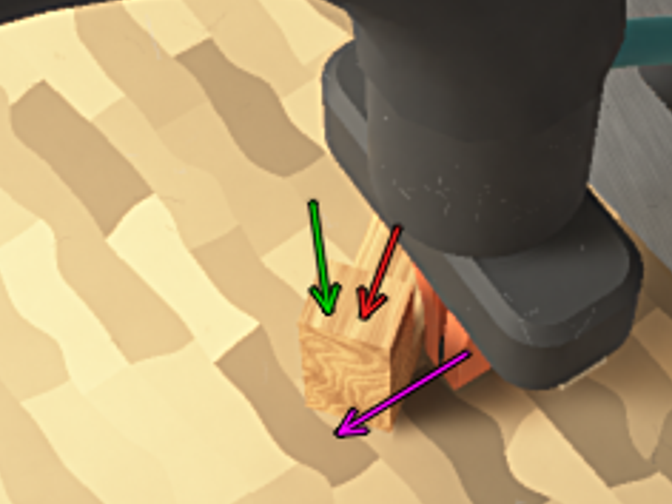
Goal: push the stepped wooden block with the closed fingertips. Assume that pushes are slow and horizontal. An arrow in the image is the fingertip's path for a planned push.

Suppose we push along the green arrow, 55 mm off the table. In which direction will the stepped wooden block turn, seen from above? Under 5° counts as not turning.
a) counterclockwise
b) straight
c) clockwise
a
